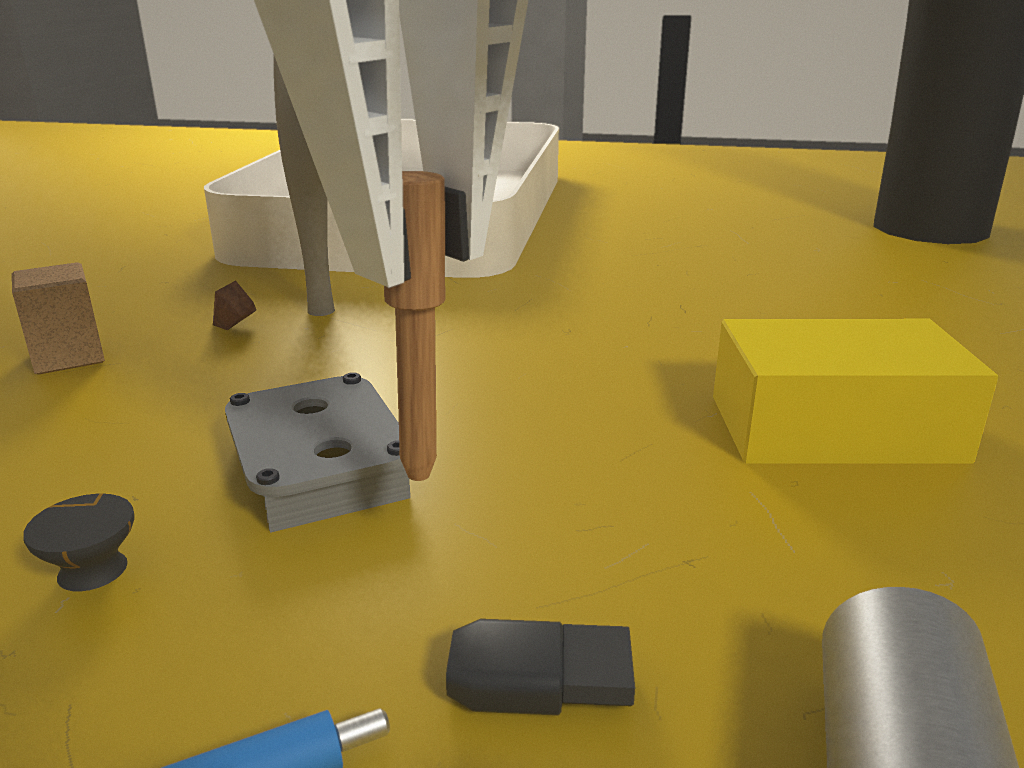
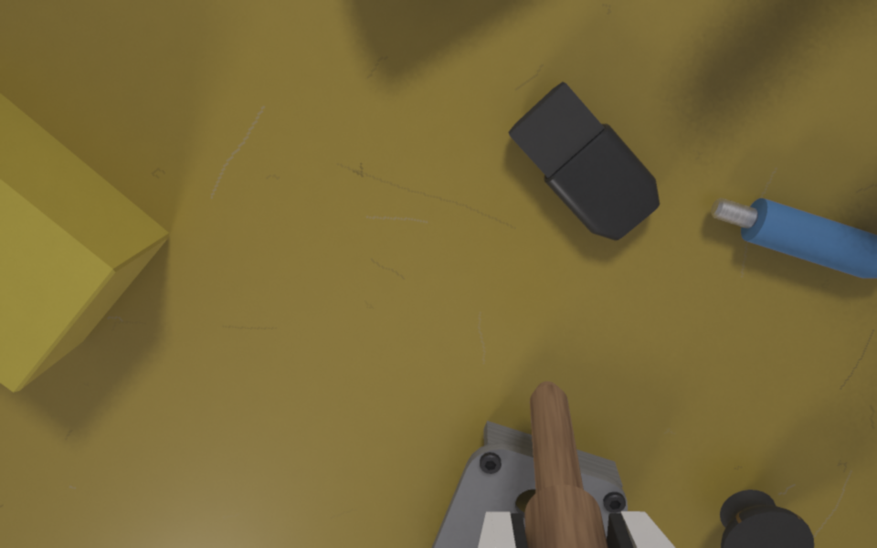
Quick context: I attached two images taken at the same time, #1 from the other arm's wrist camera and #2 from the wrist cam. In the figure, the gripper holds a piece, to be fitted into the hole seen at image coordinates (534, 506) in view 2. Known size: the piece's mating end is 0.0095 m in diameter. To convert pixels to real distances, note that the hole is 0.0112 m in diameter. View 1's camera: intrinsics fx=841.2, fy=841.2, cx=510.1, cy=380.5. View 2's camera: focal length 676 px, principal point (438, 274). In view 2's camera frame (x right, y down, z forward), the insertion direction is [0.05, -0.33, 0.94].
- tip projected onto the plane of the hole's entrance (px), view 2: (543, 371)
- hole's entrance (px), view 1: (332, 447)
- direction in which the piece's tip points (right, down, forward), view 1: [-0.03, 0.91, 0.41]
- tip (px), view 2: (547, 391)

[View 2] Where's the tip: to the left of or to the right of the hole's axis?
right

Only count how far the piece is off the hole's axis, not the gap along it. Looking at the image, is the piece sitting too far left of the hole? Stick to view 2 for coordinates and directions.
No
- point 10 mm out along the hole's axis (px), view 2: (537, 529)
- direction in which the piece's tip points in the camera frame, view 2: [0.09, -0.33, 0.94]
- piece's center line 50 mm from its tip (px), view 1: (414, 293)

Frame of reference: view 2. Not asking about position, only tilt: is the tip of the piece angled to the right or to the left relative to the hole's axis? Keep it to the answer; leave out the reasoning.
right

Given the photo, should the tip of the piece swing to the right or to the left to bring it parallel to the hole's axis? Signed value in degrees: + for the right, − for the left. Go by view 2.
-2.2
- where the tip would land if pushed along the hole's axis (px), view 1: (420, 509)
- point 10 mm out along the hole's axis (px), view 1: (329, 418)
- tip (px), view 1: (418, 475)

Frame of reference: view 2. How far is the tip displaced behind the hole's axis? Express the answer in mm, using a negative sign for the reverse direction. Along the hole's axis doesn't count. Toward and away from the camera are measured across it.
-43.4

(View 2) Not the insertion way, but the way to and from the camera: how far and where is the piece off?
43.4 mm too close to the camera
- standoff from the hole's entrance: 10.6 mm
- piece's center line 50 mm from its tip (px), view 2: (563, 521)

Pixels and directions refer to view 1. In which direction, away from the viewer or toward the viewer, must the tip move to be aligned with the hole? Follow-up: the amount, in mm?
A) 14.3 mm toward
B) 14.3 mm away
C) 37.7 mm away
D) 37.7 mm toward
C

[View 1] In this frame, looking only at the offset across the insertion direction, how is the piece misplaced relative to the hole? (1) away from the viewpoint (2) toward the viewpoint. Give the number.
2
